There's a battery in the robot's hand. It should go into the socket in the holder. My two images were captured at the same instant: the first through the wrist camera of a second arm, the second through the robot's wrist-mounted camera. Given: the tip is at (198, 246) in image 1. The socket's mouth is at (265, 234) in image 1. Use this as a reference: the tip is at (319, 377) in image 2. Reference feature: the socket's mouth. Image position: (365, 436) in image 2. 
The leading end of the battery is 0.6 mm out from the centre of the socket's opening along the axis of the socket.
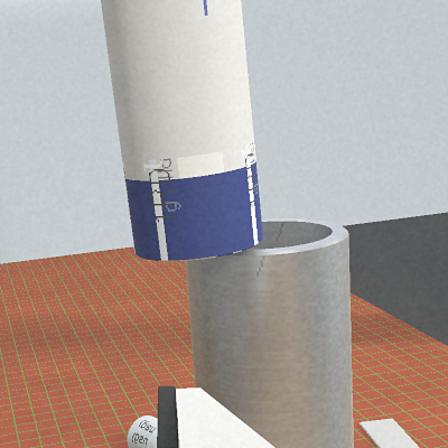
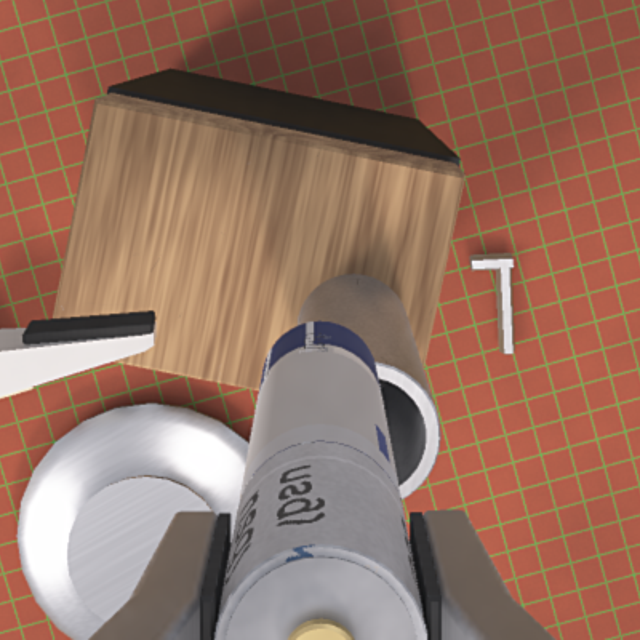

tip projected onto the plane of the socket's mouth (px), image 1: (198, 249)
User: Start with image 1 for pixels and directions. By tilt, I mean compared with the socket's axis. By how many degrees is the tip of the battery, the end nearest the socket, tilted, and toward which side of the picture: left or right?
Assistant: 2.5° to the right
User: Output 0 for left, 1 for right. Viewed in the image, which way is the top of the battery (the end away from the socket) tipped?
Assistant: 0
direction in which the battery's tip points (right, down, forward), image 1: [0.13, 0.96, 0.27]
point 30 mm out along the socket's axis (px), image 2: (377, 538)
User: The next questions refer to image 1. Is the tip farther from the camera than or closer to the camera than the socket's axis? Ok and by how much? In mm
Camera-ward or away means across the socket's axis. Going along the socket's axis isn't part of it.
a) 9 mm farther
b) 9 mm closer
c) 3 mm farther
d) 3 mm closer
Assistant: b
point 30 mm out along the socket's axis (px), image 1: (256, 52)
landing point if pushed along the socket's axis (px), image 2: (319, 376)
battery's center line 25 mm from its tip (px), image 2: (320, 441)
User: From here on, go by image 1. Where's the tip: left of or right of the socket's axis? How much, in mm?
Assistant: 11 mm left
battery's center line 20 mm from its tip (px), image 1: (184, 122)
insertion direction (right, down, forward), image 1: [0.08, 0.96, 0.27]
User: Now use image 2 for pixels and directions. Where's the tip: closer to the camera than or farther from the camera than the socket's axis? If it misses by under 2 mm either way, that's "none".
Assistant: closer
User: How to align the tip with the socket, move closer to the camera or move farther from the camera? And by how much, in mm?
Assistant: 12 mm farther
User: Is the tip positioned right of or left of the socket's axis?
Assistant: left
